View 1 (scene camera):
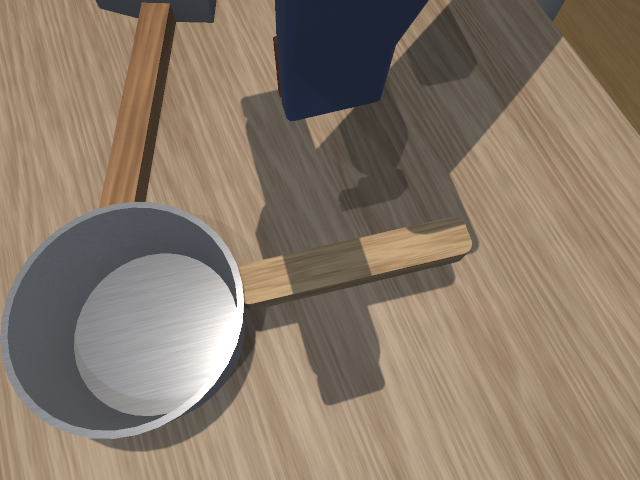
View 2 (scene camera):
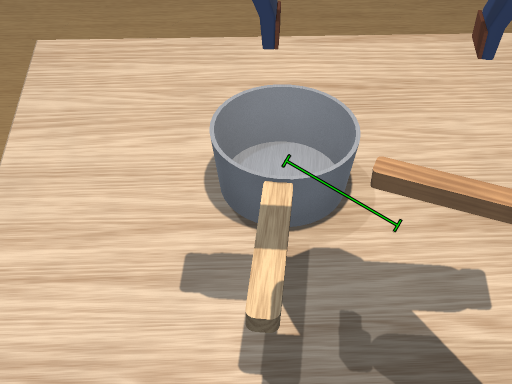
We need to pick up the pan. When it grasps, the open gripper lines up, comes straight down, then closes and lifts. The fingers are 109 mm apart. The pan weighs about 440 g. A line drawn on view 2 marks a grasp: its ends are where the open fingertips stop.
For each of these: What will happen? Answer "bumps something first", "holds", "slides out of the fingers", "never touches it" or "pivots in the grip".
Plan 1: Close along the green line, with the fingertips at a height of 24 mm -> holds
